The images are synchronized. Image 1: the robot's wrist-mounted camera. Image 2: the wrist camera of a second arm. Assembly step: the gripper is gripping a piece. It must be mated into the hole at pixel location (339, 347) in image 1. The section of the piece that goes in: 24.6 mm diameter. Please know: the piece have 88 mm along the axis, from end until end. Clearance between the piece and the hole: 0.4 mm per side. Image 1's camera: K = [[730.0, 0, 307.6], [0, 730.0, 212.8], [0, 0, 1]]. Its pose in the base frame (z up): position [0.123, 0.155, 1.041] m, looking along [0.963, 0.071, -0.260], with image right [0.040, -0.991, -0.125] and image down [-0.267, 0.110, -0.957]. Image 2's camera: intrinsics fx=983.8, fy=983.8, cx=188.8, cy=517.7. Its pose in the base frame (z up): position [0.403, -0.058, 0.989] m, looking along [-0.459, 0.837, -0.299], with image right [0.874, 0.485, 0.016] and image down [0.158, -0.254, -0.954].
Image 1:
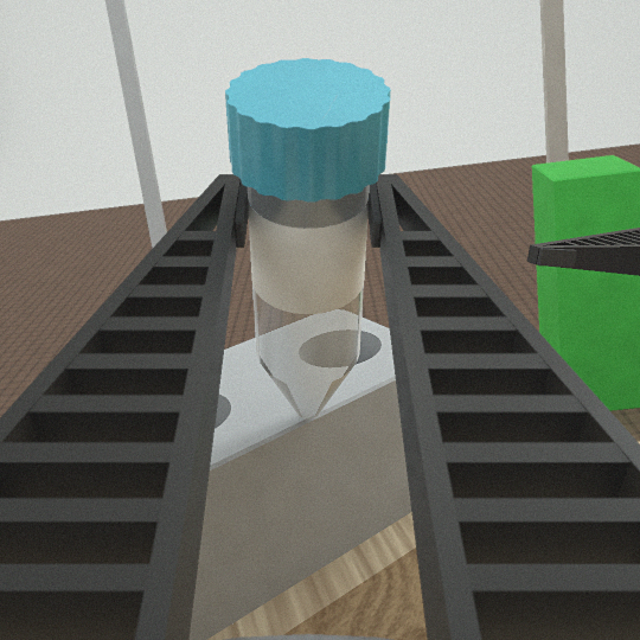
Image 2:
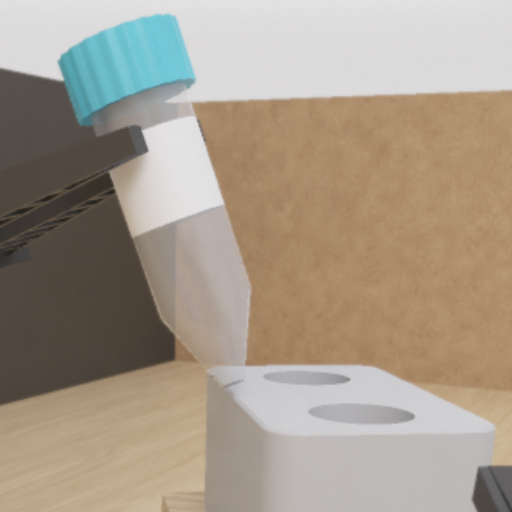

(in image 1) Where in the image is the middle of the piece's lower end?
(308, 409)

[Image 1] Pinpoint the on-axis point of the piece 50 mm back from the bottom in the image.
(308, 253)

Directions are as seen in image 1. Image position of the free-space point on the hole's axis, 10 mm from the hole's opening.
(336, 317)

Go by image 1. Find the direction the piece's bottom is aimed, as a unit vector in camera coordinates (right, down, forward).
[0.00, 0.83, 0.56]

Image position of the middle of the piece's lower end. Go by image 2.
(233, 383)

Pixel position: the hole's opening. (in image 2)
(361, 413)

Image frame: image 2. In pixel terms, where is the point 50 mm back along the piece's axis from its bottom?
(169, 196)

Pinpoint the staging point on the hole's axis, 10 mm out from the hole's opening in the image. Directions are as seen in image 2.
(364, 372)

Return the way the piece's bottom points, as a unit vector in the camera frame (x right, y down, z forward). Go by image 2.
[0.33, 0.91, 0.24]

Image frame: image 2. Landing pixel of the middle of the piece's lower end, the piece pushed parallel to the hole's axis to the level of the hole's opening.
(232, 392)

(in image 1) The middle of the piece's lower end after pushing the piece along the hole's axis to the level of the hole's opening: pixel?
(309, 417)

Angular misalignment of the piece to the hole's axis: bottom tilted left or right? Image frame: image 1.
left

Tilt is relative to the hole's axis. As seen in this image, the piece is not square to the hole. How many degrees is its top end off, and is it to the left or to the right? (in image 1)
6.0 degrees, to the right

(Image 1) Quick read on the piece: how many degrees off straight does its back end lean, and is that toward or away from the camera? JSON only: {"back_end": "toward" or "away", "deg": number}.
{"back_end": "toward", "deg": 19.5}

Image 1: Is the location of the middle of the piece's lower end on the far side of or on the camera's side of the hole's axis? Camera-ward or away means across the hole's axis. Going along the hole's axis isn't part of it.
camera's side

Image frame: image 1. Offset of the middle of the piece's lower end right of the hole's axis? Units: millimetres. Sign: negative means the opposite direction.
-11.0

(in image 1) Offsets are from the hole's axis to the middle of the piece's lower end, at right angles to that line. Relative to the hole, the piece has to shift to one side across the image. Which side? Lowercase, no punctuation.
right
